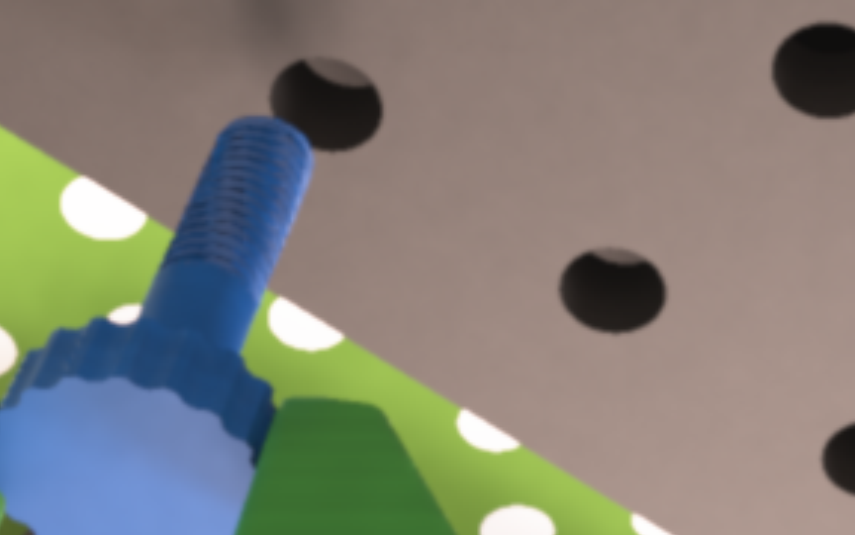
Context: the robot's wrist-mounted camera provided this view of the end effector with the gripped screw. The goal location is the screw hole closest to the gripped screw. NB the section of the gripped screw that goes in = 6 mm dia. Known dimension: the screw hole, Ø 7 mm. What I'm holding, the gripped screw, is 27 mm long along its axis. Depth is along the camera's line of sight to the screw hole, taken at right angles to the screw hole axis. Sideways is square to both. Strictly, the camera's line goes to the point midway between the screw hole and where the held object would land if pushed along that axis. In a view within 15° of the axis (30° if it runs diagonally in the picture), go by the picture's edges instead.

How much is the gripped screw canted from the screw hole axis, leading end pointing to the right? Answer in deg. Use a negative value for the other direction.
1
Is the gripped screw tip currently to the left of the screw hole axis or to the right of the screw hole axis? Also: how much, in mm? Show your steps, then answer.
Leading end at x=266, y=152, screw hole at x=326, y=105
Gap along the axis ≈ 5.3 mm
Pushed straight in, it lands at x=285, y=104
Its miss has a component of 38.5 px to the left
Scale that way ≈ 16.67 px/mm
Offset = 38.5 / 16.67 = 2.3 mm
Answer: 2.3 mm left
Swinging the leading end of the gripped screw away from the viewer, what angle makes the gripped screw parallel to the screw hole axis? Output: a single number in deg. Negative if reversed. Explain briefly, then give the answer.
If it were straight, the gripped screw would be seen about 36° from end-on
It's seen about 41° from end-on
Its rear end leans 41 - 36 = 5° away from the viewer, so its leading end points toward the viewer
Answer: 5
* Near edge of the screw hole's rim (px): x=343, y=61
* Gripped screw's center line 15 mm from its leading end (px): x=194, y=320
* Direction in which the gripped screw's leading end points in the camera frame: [0.05, -0.59, 0.81]
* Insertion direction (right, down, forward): [0.00, -0.53, 0.85]
